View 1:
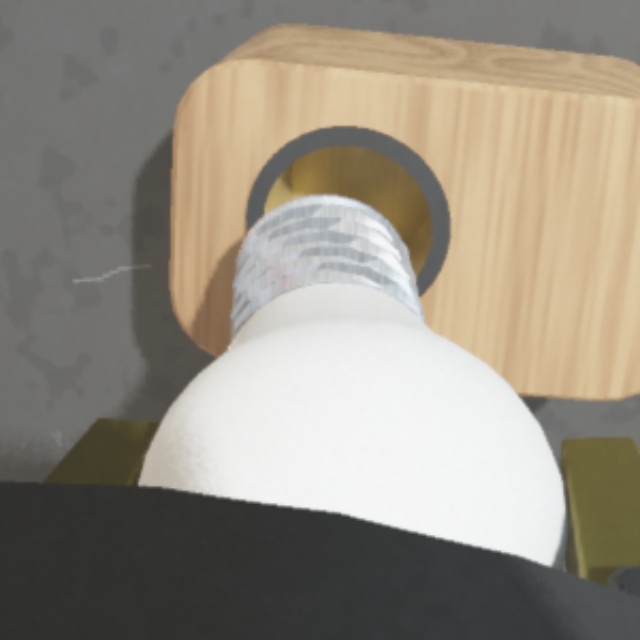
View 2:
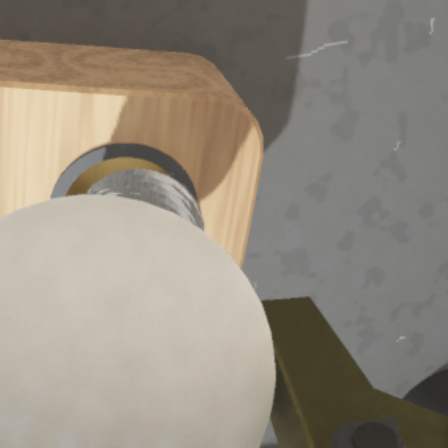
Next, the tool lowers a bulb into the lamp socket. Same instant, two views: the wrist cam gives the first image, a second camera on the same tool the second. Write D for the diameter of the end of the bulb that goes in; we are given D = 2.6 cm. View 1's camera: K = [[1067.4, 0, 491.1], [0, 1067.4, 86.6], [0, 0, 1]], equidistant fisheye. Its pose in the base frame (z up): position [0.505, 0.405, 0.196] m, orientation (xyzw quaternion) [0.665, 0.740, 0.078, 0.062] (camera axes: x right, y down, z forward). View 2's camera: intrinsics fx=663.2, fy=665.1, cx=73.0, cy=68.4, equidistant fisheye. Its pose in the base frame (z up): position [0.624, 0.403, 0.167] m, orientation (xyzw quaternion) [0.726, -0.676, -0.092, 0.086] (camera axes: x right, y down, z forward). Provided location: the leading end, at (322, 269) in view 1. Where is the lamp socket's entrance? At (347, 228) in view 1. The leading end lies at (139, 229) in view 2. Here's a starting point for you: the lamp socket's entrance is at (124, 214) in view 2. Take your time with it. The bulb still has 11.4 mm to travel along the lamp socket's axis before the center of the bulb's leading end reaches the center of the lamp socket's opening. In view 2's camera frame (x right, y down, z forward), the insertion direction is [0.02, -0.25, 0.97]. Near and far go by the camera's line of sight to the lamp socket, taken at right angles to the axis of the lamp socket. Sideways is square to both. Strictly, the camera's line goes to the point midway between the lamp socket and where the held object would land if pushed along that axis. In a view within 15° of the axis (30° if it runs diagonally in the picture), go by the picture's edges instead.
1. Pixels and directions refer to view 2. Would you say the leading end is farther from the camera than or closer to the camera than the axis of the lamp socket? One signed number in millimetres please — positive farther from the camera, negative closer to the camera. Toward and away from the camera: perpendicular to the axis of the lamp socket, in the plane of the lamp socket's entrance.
-2.2

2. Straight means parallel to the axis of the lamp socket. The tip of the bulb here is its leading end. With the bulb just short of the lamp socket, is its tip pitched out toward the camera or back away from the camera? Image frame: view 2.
Back away from the camera

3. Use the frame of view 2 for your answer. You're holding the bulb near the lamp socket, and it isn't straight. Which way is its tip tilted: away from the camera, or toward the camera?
away

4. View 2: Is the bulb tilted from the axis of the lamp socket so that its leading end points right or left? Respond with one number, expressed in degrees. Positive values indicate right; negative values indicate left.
9.2

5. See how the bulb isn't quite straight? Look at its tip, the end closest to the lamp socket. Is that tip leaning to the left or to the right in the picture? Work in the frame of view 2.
Right

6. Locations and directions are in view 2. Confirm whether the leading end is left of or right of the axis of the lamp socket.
Right
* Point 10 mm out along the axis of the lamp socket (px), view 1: (339, 250)
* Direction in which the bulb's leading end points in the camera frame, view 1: [-0.19, -0.34, 0.92]
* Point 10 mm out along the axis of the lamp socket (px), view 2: (126, 237)
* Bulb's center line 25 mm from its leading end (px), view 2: (122, 280)
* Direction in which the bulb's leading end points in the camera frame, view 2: [0.20, -0.10, 0.97]
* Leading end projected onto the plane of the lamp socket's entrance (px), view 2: (135, 203)
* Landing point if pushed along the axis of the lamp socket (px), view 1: (332, 243)

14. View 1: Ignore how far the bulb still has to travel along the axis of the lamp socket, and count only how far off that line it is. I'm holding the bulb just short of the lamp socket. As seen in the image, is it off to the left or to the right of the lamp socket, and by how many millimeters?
To the left, 1.4 mm

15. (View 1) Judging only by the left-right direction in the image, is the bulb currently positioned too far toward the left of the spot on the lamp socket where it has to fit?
Yes
